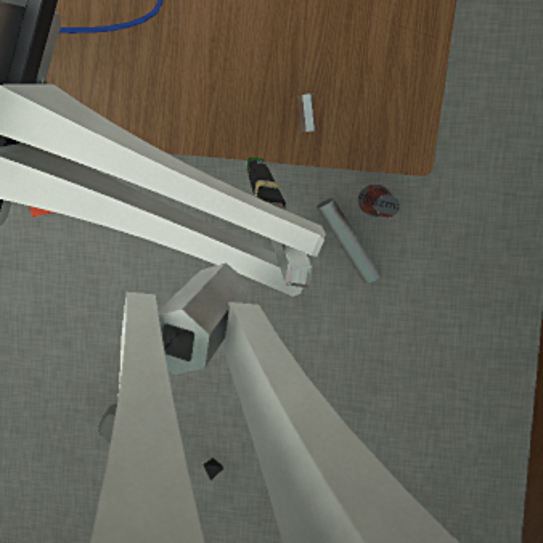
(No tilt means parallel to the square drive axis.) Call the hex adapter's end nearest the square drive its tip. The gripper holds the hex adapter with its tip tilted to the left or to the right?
The tip is tilted to the right.
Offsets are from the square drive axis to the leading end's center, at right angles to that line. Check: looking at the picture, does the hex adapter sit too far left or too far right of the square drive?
Too far left
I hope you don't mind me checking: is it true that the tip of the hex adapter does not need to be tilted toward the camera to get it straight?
No
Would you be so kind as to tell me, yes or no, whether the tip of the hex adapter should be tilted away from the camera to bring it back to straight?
No
